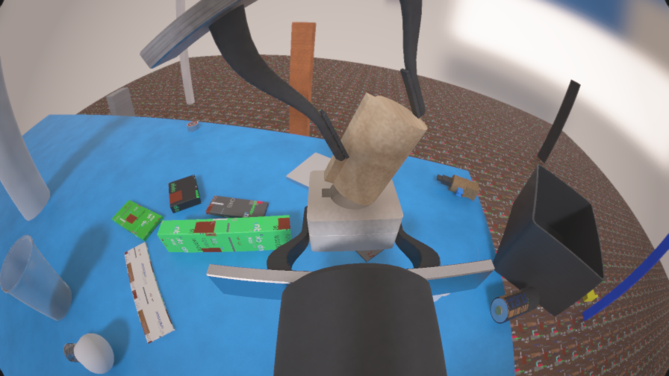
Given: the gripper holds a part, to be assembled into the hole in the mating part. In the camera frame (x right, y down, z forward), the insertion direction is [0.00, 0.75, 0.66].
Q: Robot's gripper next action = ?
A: Swing the part's rear end 24° left and 4° closer to the camera, pivoting on its leading end. Move the part 0.7 mm left and 4.0 mm farther from the camera. Then slide it straight in.
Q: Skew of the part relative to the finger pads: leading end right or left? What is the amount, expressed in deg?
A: left, 47°
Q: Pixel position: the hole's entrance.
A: (353, 192)
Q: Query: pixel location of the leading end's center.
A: (355, 185)
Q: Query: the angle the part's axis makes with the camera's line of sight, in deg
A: 57°
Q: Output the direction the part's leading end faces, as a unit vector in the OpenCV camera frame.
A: [-0.41, 0.70, 0.59]
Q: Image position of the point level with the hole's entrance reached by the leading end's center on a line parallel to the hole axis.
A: (354, 198)
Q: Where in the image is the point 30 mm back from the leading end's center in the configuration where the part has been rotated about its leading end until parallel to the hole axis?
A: (359, 124)
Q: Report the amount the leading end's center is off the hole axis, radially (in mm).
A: 4.1 mm
